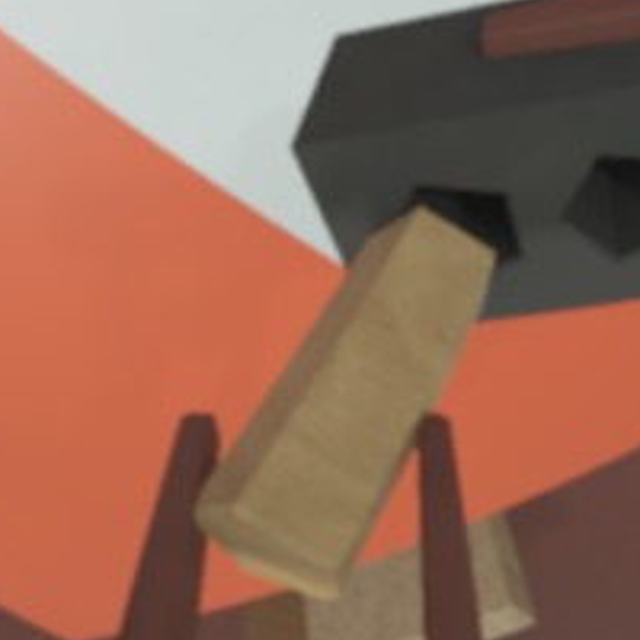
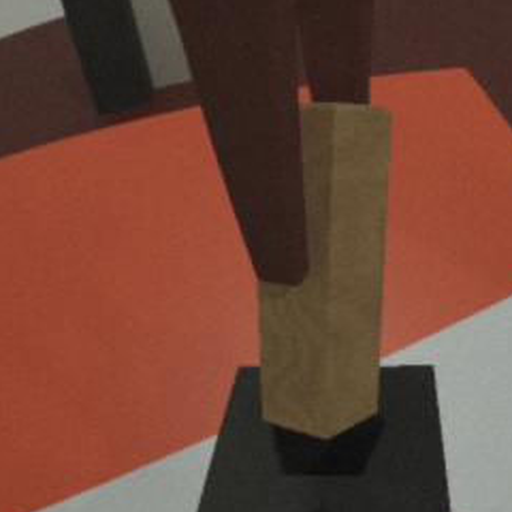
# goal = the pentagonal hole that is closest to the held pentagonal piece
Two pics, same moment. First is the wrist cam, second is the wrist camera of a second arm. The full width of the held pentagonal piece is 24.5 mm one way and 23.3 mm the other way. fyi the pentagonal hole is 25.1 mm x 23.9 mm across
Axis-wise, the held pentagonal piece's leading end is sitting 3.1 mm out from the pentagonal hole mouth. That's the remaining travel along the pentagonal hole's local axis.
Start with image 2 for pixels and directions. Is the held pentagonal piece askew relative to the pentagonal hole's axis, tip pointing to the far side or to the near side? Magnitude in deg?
14.2 degrees to the near side
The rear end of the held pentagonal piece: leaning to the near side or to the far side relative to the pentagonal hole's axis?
far side
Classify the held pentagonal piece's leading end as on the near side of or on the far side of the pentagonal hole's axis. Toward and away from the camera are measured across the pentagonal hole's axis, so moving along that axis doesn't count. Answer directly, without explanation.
far side
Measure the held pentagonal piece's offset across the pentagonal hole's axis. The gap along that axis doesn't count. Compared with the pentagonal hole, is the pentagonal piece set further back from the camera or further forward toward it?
Further back
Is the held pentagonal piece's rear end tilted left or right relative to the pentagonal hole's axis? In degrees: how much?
5.8 degrees right
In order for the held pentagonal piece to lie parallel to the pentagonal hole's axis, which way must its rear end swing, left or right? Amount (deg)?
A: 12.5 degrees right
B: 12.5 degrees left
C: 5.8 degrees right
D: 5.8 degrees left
D
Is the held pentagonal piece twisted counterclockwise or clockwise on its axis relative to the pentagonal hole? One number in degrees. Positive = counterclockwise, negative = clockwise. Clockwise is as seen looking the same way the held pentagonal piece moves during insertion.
-22.2
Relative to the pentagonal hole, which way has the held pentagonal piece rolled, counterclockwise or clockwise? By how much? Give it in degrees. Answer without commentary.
22.2 degrees clockwise
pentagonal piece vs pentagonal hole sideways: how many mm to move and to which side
1.0 mm, right
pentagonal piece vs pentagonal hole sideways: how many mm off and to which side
1.0 mm, left
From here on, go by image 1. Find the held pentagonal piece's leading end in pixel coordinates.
(436, 257)
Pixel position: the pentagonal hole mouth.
(456, 236)
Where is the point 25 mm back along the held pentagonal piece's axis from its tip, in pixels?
(380, 358)
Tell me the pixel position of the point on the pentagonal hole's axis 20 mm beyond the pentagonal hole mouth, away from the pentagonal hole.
(446, 318)
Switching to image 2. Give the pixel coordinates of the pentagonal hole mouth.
(325, 434)
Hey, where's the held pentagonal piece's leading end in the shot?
(318, 411)
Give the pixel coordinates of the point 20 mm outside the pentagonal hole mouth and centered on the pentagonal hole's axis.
(317, 364)
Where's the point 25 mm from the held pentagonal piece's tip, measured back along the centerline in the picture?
(318, 303)
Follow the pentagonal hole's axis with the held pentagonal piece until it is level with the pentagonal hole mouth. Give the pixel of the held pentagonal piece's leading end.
(319, 421)
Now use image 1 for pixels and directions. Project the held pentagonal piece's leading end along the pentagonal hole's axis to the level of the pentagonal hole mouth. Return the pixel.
(437, 246)
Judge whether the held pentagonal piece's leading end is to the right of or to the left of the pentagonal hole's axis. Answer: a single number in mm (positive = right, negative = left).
-3.1
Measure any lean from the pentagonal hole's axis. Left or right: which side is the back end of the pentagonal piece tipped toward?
Left
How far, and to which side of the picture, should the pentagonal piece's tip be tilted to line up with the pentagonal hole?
15.2° to the left
